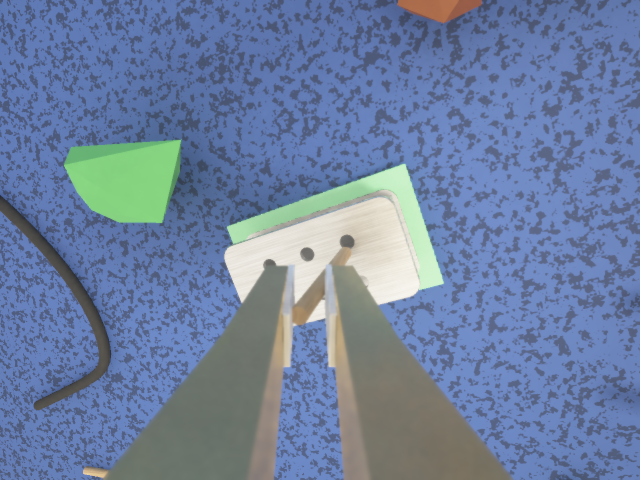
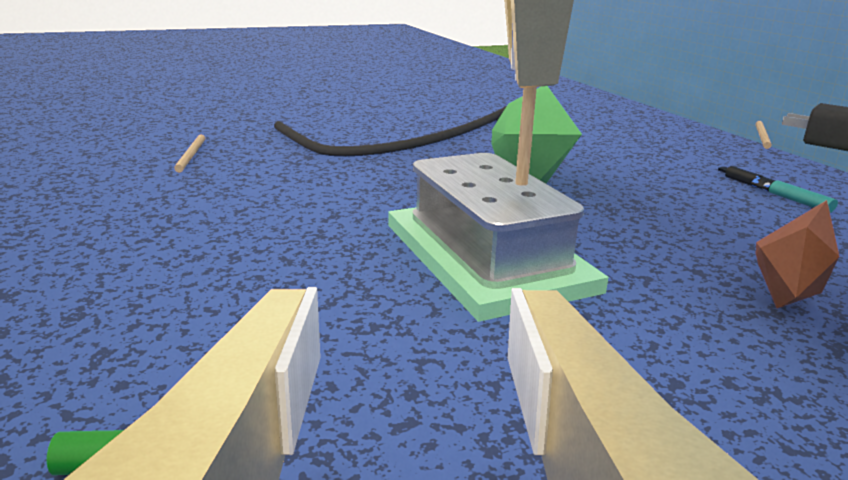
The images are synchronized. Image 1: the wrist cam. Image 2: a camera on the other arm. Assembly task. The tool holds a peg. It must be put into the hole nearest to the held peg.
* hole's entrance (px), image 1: (347, 242)
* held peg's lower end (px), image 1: (345, 252)
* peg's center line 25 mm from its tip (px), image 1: (331, 271)
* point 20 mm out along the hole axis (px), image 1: (338, 254)
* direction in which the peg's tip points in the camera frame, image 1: [0.26, -0.21, 0.94]
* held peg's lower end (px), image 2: (521, 183)
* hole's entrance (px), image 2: (528, 194)
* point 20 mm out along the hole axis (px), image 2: (533, 147)
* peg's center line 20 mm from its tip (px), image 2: (525, 135)
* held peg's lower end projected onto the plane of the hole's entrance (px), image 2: (520, 194)
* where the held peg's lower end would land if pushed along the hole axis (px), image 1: (347, 249)

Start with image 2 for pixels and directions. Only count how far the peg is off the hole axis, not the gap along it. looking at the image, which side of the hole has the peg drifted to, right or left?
left
